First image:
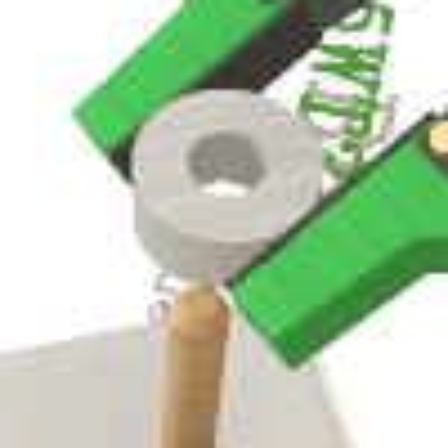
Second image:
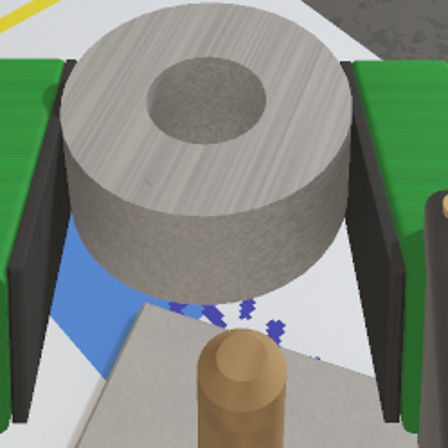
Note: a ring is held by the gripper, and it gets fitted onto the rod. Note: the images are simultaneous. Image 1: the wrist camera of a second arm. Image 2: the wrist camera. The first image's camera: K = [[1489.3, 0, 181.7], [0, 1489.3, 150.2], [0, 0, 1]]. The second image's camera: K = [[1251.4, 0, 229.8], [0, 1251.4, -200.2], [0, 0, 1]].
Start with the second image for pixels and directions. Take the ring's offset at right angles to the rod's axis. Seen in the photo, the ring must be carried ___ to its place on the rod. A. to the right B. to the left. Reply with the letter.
A
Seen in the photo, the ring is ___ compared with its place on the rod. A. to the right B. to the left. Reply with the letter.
B
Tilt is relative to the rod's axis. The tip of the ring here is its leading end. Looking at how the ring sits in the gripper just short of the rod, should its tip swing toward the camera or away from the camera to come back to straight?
Its tip should swing 2° away from the camera.
